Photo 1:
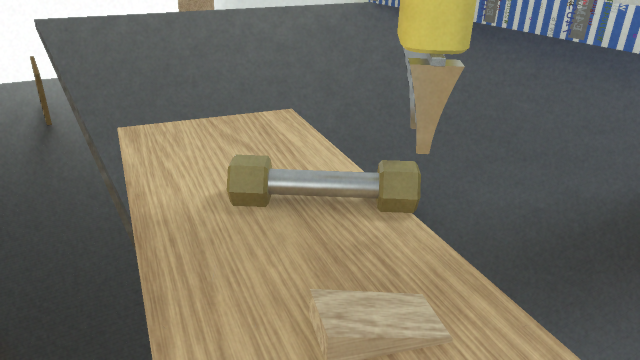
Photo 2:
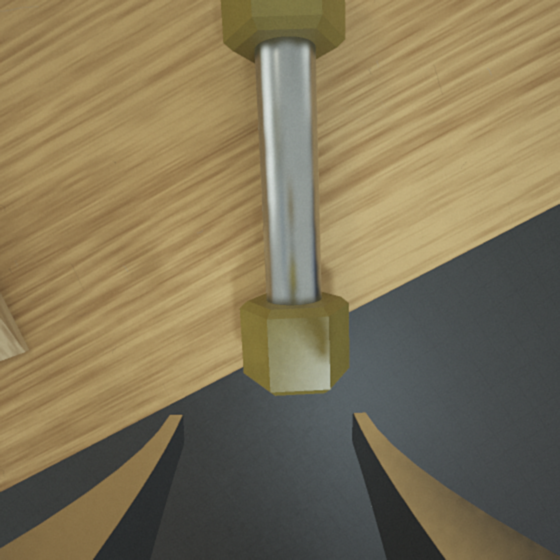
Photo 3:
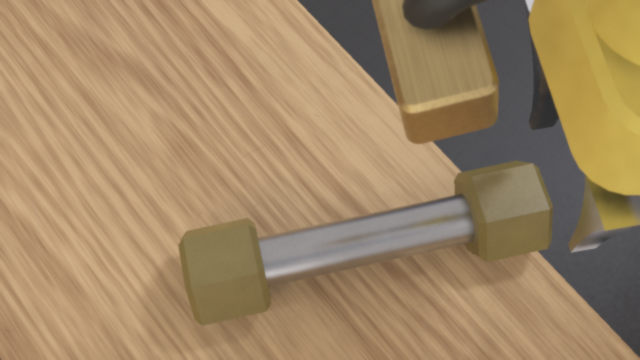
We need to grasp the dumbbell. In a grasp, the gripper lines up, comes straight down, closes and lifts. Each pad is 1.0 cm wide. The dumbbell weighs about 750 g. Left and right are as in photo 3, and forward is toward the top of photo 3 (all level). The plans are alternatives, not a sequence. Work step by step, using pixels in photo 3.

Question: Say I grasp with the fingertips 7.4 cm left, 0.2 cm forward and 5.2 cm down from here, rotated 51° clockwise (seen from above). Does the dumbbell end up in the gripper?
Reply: Open fingertips: [343, 265] and [413, 186]
Their height above the table: 2.1 cm
Way in: a finger hits the dumbbell at [336, 254].
Answer: No

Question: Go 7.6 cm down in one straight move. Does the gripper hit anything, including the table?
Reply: Path of the gripper's tip: [560, 183] to [523, 246]
Height above the table: 7.2 cm to -0.4 cm
After 3.6 cm, a finger hits the dumbbell at [528, 163].
Answer: Yes.
